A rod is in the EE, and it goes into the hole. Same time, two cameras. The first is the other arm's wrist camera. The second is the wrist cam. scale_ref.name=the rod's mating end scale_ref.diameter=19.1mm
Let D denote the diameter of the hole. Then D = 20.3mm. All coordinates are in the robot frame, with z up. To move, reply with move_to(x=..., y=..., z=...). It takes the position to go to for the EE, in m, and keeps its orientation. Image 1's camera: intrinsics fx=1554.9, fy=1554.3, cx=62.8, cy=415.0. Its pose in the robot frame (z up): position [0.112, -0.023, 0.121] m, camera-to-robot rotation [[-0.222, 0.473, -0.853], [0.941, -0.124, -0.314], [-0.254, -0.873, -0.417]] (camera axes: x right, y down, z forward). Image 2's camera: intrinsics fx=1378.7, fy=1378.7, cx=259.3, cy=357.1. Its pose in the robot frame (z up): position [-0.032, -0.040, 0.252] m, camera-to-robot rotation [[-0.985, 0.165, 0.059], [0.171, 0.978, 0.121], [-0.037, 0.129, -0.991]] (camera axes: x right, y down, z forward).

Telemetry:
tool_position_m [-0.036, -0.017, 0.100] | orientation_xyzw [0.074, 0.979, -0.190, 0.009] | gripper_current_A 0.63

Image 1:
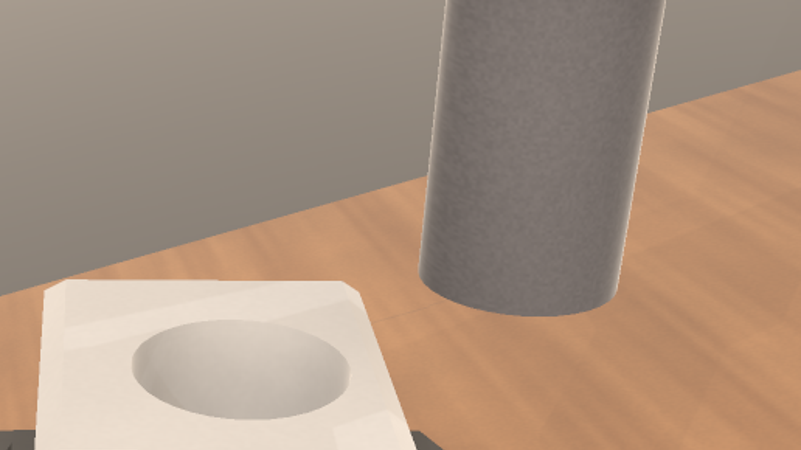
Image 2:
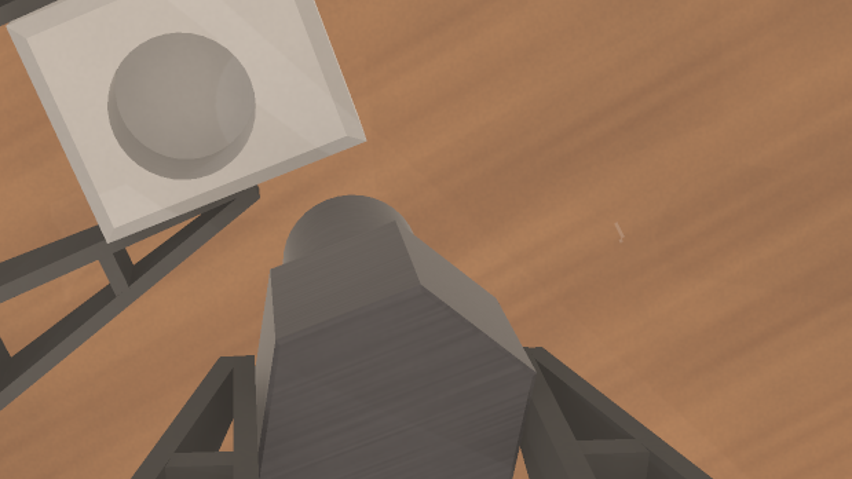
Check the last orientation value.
[0.074, 0.979, -0.190, 0.009]
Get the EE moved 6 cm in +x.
move_to(x=0.024, y=-0.017, z=0.100)
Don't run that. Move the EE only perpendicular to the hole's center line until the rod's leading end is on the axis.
move_to(x=-0.017, y=-0.041, z=0.106)
